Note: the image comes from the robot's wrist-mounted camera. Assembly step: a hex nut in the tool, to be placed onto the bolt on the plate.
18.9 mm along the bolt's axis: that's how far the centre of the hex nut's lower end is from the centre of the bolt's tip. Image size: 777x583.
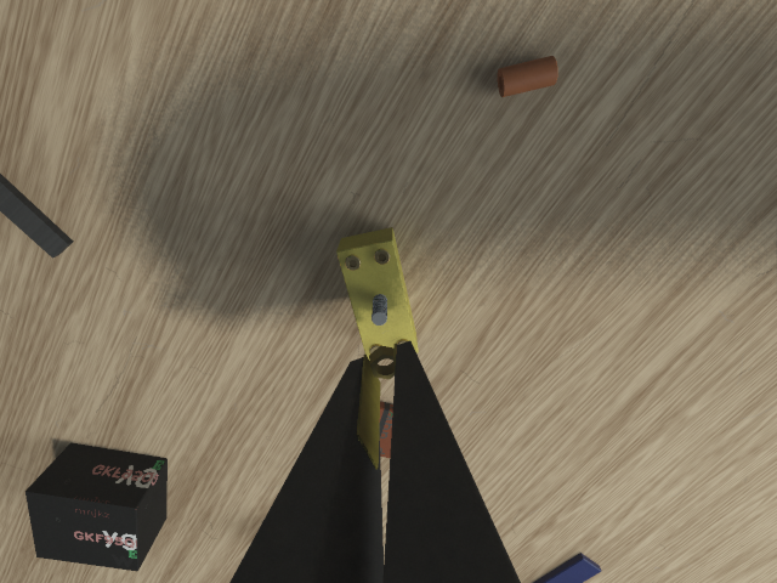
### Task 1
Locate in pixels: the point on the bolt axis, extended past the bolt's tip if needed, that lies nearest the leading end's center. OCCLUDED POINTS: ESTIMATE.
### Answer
(377, 345)

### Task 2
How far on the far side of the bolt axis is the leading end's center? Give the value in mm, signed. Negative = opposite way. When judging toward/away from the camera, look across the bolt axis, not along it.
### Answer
4.8

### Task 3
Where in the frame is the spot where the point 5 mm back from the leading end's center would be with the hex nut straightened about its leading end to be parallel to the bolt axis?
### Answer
(384, 366)

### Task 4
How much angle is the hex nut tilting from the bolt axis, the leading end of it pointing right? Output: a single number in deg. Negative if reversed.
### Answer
-7

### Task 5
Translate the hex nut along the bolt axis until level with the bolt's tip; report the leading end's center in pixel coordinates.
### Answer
(385, 330)

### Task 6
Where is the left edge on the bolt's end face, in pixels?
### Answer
(371, 318)

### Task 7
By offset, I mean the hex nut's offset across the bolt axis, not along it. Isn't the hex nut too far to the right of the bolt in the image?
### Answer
Yes

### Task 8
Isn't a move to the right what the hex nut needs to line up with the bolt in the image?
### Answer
No

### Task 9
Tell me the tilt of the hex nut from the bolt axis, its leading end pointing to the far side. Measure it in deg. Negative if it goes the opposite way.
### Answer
-5

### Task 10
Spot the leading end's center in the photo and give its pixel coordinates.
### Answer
(384, 357)

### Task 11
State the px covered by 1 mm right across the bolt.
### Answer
2.7

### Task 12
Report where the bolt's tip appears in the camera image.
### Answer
(379, 319)
